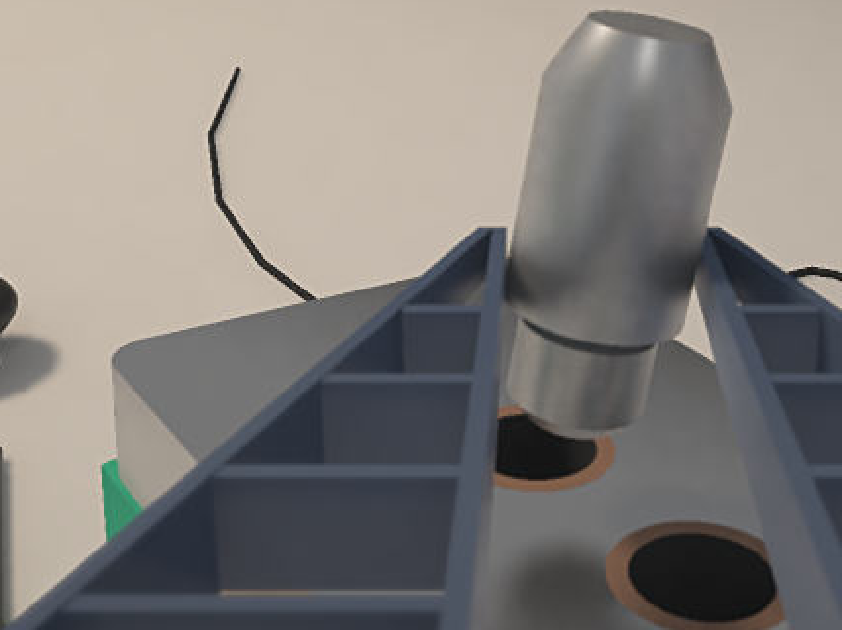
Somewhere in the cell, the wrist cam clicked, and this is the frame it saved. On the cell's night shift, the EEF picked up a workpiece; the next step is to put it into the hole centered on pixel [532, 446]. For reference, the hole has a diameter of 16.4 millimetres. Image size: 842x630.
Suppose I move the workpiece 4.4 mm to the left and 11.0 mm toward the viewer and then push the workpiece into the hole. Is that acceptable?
No. That move goes the wrong way. Swing the workpiece's rear end 7° to the left and 2° toward the viewer, pivoting on its tip. Shift the workpiece 4.4 mm to the left and 11.0 mm away from the viewer. Then push it straight in.
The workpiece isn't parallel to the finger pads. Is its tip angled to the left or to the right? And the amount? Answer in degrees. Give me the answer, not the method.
10° left
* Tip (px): [571, 414]
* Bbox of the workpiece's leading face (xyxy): [524, 391, 617, 438]
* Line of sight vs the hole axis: 60°
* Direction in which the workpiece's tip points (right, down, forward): [-0.18, 0.93, 0.31]
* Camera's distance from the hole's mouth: 17.8 cm
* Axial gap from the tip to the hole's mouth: 11.0 mm
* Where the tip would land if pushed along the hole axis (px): [565, 495]
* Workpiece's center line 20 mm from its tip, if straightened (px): [581, 256]
